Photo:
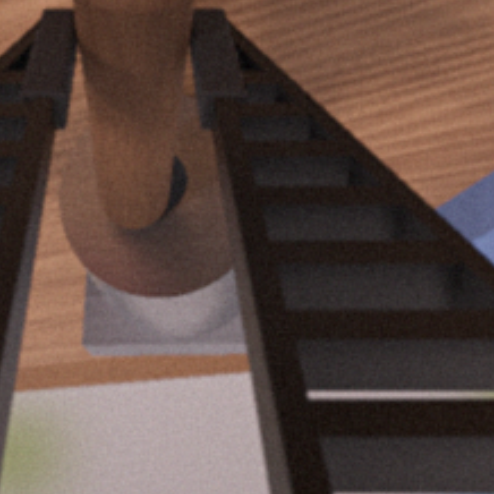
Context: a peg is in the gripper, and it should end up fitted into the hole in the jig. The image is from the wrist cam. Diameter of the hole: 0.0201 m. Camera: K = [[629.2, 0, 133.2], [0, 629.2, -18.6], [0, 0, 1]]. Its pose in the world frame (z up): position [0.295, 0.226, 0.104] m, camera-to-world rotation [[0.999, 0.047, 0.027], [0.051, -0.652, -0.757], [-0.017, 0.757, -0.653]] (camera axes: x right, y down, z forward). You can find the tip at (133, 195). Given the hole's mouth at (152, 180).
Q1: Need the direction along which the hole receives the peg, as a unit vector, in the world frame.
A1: [0.21, -0.98, 0.00]
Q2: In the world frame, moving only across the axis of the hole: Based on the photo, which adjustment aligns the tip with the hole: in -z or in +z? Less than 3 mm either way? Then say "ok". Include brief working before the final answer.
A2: Move right ≈ 6.4 mm, along [0.92, 0.20, -0.34]
Move away from the camera ≈ 3.1 mm, along [-0.33, -0.07, -0.94]
z: 6.4 × -0.34 + 3.1 × -0.94 = -5.1 mm
So: -z
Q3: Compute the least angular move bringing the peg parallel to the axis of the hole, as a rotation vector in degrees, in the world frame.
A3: [-4, -1, 9]
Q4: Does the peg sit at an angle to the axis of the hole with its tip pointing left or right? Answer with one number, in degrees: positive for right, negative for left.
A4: -7
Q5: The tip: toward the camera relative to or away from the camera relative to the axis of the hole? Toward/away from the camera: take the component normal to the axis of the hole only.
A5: toward
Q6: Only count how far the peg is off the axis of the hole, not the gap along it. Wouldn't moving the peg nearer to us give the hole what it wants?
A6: No
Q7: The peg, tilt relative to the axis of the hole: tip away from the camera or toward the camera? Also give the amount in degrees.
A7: away, 7°
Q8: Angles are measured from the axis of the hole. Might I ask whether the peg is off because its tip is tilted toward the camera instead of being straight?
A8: No
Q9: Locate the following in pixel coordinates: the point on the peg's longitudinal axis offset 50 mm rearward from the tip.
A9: (133, 117)
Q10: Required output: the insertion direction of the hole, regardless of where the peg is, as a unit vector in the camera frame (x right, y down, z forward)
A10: [0.16, 0.65, 0.75]
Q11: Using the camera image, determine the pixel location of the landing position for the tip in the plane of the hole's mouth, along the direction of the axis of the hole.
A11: (135, 199)
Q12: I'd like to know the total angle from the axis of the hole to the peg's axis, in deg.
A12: 10°
